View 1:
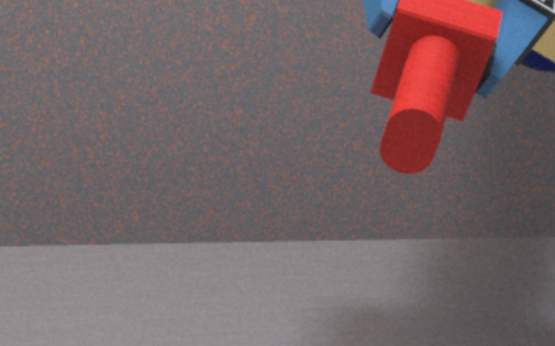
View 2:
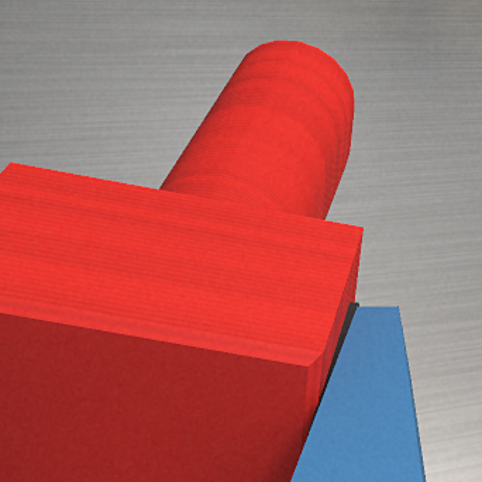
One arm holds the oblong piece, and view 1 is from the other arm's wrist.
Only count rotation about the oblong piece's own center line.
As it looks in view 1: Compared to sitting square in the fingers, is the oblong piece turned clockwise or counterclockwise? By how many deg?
14° counterclockwise

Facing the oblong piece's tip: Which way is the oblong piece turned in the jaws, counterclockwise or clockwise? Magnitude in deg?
14° counterclockwise

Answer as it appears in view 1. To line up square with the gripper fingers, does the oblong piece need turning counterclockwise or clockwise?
Clockwise

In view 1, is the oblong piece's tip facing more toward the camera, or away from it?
Toward
